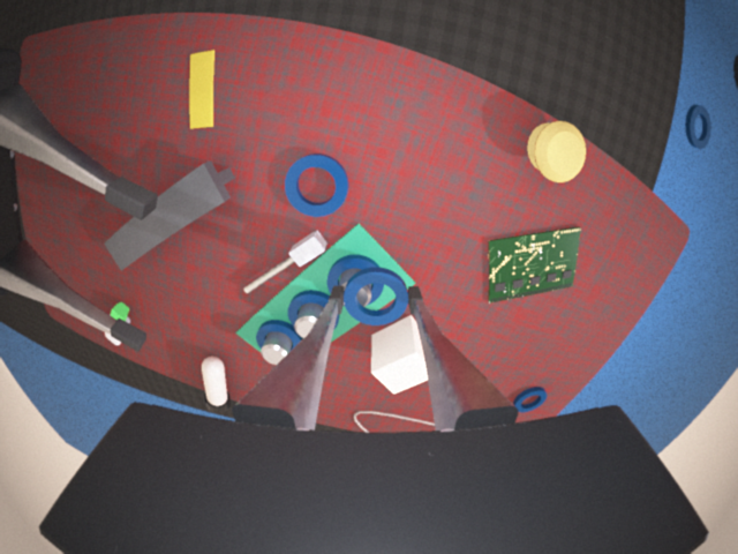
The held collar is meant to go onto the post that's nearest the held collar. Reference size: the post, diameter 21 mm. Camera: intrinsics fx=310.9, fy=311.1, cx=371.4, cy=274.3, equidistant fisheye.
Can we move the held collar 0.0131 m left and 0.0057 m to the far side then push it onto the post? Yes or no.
Yes. It's already straight, so go ahead.
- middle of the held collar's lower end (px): (376, 294)
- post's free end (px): (353, 297)
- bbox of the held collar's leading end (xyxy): [344, 266, 407, 319]
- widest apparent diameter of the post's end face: 28 px
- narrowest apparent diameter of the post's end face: 23 px
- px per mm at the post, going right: 1.6
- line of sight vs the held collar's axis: 34.0°
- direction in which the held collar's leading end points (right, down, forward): [0.01, -0.51, 0.86]
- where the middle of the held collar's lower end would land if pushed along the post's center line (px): (376, 290)
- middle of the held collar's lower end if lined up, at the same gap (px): (353, 301)
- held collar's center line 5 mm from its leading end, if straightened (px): (376, 299)
